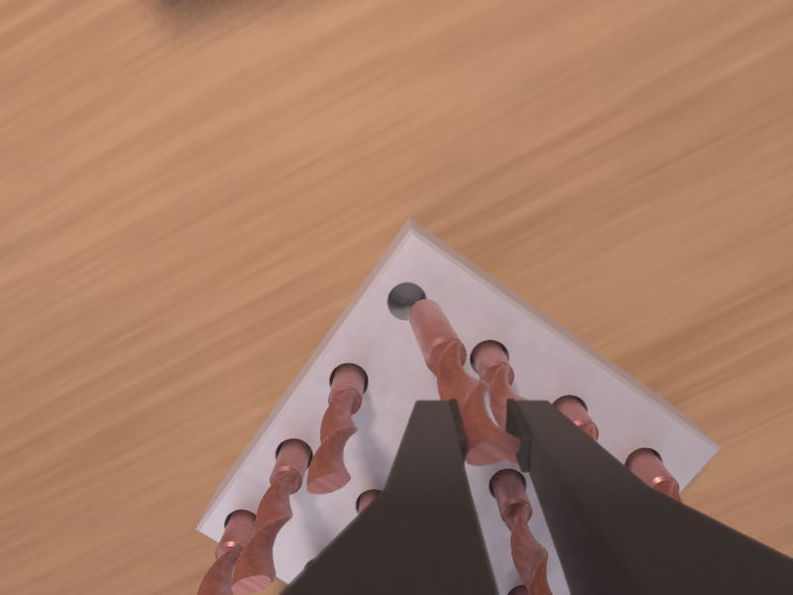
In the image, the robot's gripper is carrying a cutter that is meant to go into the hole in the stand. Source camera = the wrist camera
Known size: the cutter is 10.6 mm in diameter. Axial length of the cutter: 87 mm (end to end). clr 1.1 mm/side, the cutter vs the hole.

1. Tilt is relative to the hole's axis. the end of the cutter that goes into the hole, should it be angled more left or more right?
right
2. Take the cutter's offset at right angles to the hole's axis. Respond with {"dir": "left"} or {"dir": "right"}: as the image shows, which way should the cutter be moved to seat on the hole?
{"dir": "left"}
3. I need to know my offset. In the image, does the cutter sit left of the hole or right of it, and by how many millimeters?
Right of it, 5.3 mm
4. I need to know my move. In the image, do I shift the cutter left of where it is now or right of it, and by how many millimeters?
Left of it, 5.3 mm
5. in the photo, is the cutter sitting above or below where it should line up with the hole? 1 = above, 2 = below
2
